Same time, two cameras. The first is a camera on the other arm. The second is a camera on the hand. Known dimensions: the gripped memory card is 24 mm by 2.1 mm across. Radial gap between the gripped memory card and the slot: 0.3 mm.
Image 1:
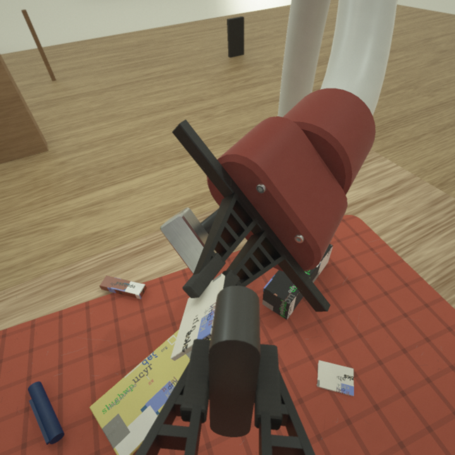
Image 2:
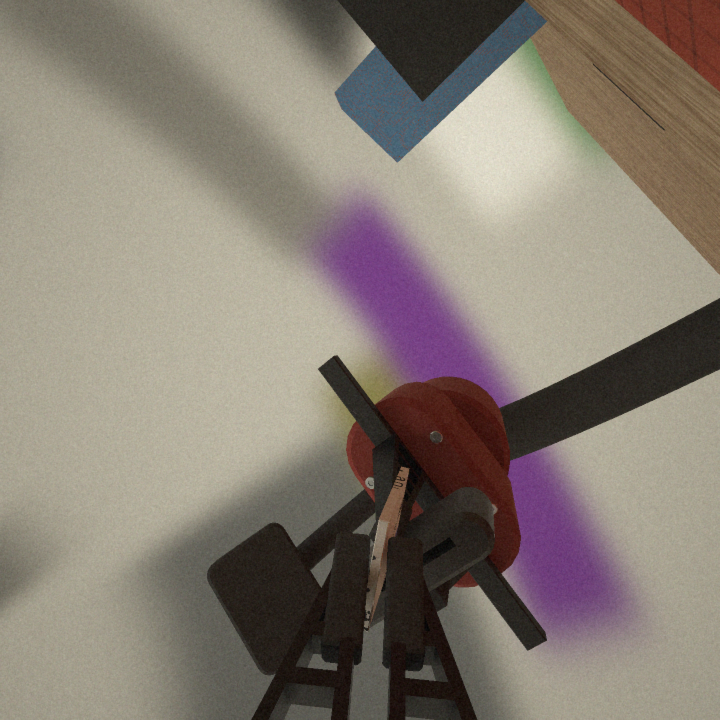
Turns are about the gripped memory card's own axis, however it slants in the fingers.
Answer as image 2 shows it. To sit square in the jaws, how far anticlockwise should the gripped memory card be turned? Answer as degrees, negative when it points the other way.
7

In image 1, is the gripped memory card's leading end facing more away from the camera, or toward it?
Toward

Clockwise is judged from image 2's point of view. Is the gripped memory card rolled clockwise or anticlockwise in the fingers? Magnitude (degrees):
7° clockwise

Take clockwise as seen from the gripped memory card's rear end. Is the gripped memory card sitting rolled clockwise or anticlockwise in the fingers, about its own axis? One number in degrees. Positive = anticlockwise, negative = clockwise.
-7

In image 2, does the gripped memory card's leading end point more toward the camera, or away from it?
Away
